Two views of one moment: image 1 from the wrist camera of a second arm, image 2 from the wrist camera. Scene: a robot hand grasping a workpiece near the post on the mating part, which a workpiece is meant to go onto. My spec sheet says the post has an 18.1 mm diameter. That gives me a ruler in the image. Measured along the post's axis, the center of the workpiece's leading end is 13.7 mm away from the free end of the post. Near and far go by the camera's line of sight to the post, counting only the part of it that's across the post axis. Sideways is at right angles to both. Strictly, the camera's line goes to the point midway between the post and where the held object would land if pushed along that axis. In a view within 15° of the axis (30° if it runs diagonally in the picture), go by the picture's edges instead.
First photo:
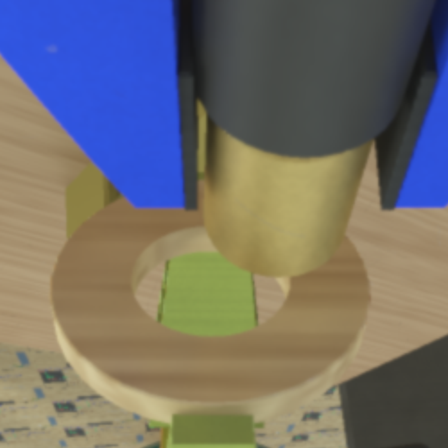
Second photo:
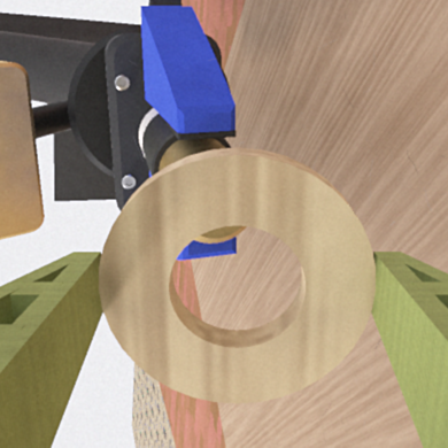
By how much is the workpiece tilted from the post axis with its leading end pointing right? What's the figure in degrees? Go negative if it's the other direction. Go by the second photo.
13
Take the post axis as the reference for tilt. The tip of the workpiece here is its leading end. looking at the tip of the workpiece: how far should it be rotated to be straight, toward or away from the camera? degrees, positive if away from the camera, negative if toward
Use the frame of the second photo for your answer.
-8°
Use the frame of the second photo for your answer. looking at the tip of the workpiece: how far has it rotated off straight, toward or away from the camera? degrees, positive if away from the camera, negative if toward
+8°
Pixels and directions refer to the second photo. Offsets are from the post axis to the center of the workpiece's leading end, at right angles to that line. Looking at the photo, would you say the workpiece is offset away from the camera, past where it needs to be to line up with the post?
Yes
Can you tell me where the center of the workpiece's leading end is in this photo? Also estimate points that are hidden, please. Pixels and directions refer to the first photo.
[210, 278]
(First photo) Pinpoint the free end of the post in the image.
[273, 224]
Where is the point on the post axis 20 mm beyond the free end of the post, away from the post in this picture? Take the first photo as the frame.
[261, 302]
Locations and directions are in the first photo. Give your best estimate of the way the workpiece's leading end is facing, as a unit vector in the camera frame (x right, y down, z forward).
[0.02, -0.62, -0.78]
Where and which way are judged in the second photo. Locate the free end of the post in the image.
[217, 205]
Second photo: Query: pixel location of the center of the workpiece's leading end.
[237, 274]
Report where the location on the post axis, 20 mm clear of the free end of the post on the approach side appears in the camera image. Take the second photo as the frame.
[246, 249]
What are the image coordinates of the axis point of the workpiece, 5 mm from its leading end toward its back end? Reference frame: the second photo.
[237, 288]
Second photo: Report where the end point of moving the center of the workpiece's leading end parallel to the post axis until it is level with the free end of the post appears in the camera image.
[219, 241]
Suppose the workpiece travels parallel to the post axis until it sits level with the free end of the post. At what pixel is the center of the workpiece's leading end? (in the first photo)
[213, 221]
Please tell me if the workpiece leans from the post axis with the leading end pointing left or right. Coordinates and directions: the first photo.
Left
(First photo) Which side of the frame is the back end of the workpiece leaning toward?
Right
